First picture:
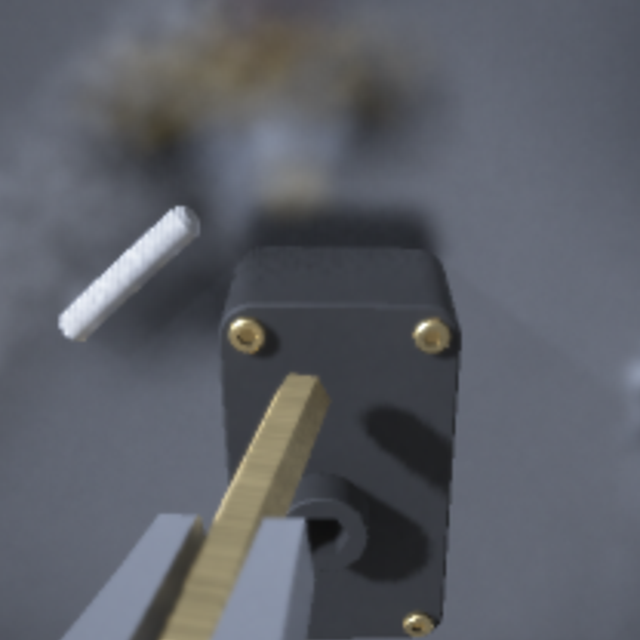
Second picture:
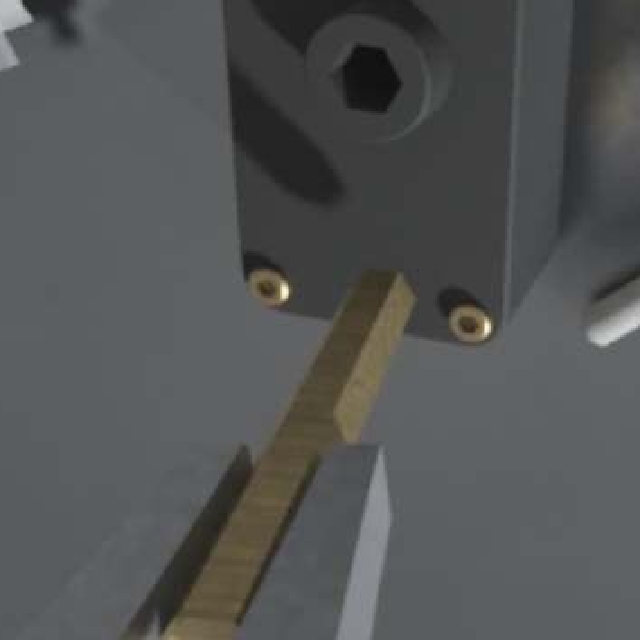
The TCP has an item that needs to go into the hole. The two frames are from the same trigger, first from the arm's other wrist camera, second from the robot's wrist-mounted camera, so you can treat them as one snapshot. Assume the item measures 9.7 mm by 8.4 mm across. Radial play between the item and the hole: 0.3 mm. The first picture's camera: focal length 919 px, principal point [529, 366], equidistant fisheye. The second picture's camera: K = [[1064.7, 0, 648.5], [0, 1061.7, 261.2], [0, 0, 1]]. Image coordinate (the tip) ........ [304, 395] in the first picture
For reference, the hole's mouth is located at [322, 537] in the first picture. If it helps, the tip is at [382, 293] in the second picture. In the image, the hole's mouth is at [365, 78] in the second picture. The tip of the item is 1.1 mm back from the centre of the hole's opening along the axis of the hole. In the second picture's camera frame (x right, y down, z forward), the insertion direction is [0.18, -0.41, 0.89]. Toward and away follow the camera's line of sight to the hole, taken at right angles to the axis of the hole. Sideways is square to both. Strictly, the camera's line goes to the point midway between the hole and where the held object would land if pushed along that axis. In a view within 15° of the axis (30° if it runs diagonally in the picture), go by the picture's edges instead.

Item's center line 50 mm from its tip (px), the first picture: [222, 582]
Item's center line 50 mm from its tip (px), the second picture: [272, 523]
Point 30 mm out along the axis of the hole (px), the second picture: [248, 150]
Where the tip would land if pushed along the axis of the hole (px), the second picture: [385, 290]
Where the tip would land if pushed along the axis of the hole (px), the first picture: [304, 392]
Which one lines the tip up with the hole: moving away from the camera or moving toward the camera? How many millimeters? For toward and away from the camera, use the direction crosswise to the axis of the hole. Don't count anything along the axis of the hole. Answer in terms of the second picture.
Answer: Toward, 21 mm
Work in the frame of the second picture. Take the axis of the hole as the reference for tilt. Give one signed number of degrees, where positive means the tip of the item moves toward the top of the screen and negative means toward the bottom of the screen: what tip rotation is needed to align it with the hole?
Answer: -8
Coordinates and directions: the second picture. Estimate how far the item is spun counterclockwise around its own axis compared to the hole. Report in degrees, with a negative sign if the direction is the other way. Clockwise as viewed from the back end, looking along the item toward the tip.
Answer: -1
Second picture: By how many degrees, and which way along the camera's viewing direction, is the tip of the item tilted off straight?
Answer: 7° away from the camera
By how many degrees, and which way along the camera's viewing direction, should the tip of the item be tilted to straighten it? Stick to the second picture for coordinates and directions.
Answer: 7° toward the camera
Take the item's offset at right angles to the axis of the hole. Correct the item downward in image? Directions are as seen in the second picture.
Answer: No
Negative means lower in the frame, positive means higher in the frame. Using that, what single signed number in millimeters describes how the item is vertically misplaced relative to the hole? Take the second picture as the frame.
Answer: -24 mm
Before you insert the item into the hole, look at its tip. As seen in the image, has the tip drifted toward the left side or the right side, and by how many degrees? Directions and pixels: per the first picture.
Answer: The right side, 11 degrees
